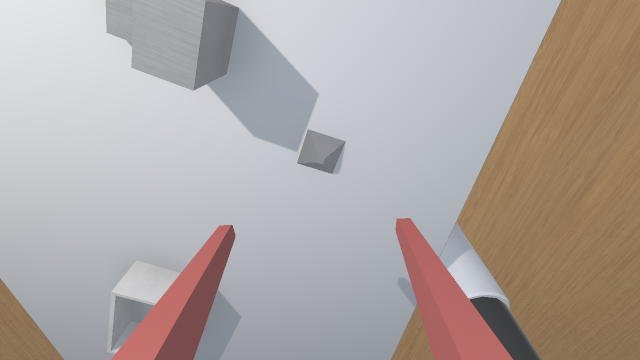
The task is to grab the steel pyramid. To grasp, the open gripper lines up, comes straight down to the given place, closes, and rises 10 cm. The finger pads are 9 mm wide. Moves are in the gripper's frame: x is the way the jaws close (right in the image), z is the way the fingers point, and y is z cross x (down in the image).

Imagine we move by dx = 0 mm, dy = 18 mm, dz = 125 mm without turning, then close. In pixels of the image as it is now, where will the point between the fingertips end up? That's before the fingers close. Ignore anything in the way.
(319, 156)

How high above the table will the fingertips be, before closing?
10 mm

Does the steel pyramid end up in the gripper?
No.

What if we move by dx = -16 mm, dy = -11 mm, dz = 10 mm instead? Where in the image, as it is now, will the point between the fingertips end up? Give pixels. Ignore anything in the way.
(283, 201)

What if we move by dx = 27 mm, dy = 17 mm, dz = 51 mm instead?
(355, 197)

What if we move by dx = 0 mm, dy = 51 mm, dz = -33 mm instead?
(318, 342)
